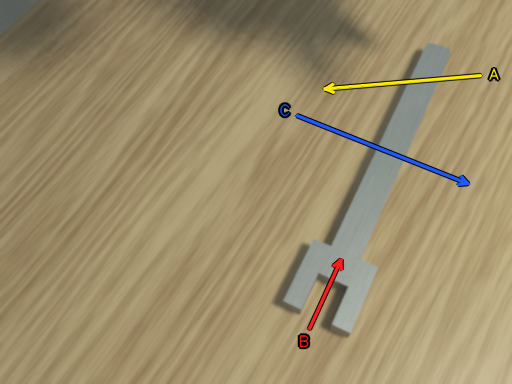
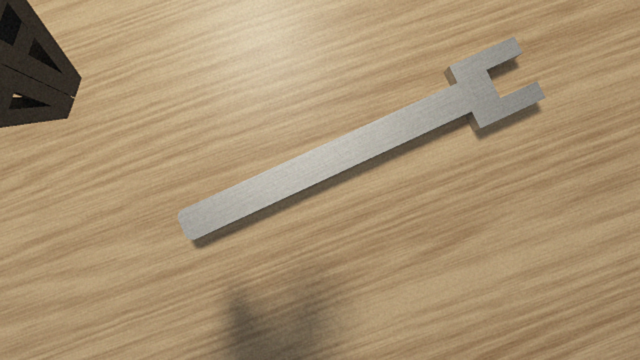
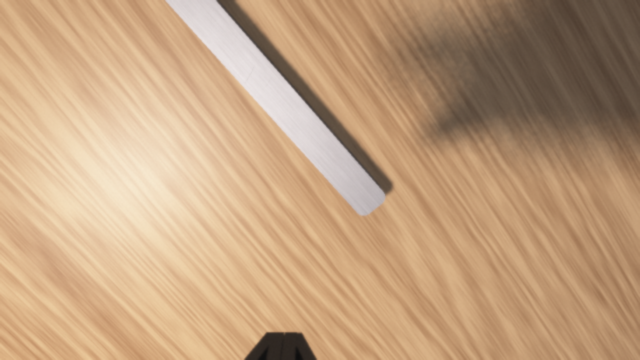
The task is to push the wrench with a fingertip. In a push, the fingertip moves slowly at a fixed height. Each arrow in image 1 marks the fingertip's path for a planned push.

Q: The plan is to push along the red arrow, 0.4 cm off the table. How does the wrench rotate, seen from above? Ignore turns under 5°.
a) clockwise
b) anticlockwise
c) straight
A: c
